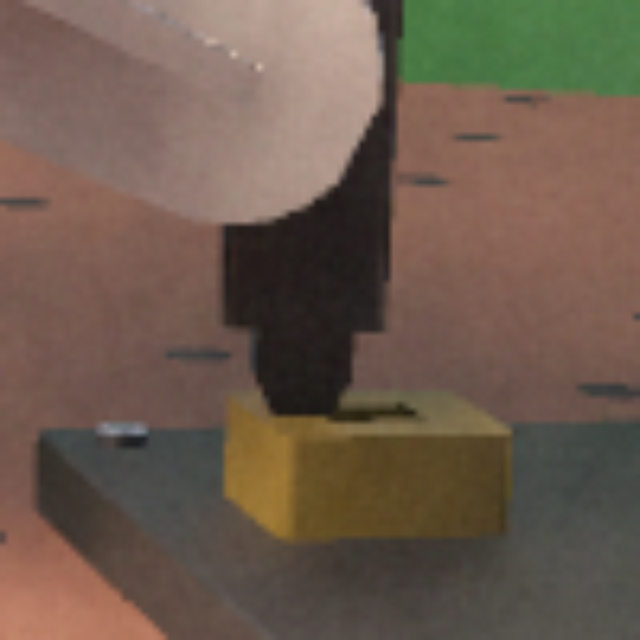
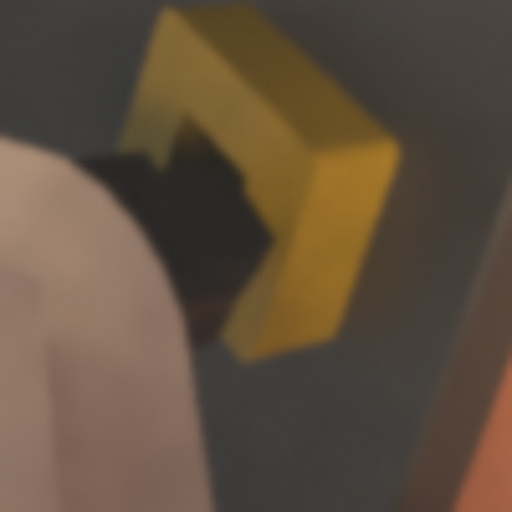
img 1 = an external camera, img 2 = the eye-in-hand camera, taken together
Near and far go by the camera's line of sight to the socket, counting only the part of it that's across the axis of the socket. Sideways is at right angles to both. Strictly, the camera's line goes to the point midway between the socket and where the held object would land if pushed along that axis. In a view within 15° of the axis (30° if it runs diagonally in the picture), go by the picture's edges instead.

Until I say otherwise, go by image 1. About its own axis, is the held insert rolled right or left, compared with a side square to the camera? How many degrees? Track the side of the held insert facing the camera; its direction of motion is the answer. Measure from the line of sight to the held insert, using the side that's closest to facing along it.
Hard to tell from this view: probably between 18° left and 13° right. A closer look or another angle would help.
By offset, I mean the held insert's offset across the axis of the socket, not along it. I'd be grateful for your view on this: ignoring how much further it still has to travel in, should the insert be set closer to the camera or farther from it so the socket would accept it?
farther
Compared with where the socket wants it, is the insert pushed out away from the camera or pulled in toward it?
Pulled in
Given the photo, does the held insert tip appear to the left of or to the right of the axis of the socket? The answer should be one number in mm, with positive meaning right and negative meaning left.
-5.0
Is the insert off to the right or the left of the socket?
It's off to the left.
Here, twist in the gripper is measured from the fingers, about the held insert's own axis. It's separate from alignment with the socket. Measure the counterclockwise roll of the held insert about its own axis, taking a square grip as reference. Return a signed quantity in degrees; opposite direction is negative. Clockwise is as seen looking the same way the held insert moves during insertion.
9
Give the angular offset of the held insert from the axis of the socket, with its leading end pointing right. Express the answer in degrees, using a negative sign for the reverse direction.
0
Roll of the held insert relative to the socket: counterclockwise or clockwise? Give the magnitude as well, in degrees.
Clockwise, 11°
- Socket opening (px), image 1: [368, 413]
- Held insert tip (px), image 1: [298, 412]
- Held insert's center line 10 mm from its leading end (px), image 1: [304, 277]
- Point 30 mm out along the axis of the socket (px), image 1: [386, 5]
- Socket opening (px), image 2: [204, 175]
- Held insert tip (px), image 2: [250, 228]
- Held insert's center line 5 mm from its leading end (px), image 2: [192, 240]
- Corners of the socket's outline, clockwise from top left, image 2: [184, 107], [248, 177], [224, 246], [163, 173]
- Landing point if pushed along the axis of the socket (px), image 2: [252, 228]
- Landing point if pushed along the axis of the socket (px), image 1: [298, 414]
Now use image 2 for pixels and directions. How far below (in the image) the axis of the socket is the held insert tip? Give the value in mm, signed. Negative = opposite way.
3.6
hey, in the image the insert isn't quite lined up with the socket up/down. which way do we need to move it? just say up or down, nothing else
up
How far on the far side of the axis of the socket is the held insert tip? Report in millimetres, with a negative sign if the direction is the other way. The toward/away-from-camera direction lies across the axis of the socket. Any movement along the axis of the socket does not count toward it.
-3.9
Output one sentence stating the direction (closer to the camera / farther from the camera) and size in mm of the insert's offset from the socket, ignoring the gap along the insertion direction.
The insert is 3.9 mm closer to the camera.
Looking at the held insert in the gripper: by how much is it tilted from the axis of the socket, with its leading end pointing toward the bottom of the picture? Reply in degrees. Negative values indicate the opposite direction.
0
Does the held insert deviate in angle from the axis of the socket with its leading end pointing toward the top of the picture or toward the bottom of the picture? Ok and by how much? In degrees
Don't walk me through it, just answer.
0°
